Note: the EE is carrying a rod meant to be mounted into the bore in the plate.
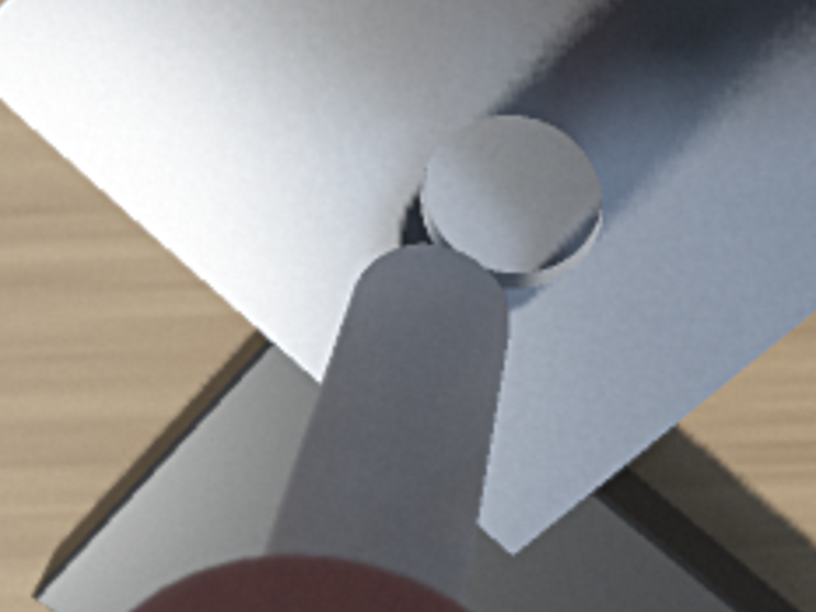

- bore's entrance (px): (511, 204)
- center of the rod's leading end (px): (429, 319)
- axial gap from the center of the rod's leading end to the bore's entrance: 6 mm
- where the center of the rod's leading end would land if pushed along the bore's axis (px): (438, 284)
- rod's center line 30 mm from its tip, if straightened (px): (375, 532)
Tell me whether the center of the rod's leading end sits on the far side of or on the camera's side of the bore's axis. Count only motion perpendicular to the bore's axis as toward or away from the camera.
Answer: far side
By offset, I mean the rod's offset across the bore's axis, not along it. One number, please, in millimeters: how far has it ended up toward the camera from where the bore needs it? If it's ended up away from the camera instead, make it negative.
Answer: -8 mm
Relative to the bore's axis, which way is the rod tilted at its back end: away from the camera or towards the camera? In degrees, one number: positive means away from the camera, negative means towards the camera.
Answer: 0
